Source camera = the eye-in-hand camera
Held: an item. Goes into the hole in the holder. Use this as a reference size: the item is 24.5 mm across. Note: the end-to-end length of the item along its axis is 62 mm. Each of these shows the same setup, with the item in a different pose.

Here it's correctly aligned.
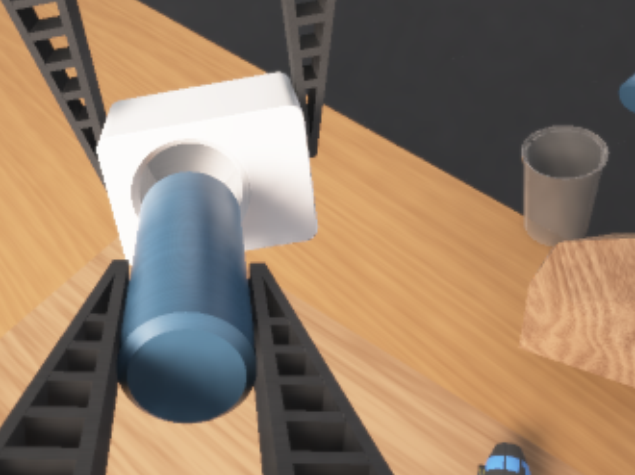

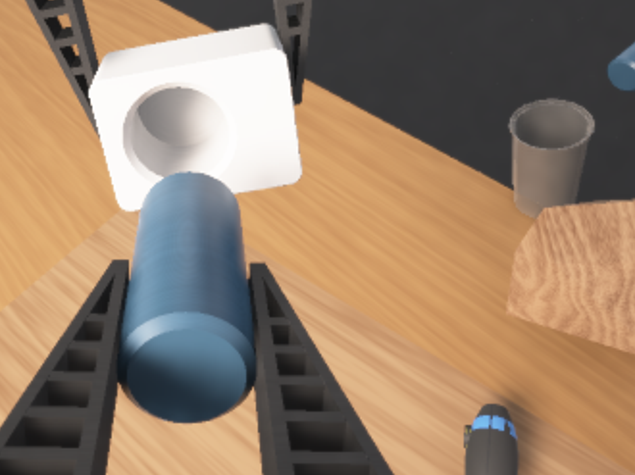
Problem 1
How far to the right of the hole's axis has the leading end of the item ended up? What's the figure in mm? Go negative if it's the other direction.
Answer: 4
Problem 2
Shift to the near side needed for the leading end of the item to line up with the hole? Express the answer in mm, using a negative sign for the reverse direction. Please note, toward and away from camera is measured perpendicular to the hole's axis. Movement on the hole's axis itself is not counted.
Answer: 10
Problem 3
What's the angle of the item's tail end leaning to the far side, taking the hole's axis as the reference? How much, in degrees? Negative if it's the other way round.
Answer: 0
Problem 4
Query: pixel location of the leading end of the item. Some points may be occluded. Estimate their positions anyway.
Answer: (190, 213)
